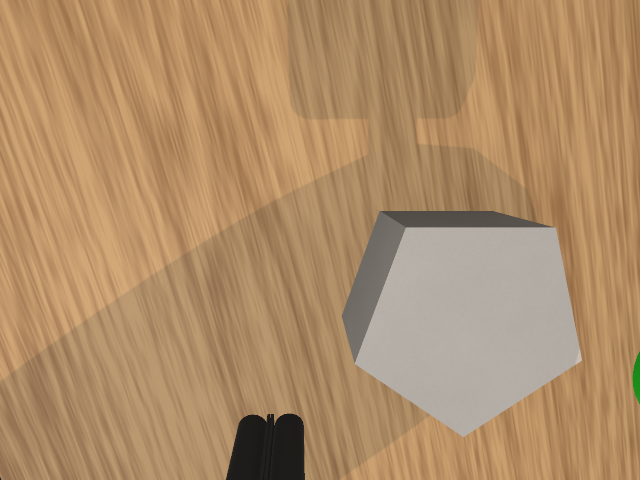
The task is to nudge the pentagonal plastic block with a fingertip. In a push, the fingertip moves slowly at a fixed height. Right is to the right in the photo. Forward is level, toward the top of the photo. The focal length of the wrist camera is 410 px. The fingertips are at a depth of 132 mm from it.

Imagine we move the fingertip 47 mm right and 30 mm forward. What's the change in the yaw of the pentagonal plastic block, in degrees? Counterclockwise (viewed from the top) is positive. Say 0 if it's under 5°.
0

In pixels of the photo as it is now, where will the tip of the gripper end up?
(419, 343)

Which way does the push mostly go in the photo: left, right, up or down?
right
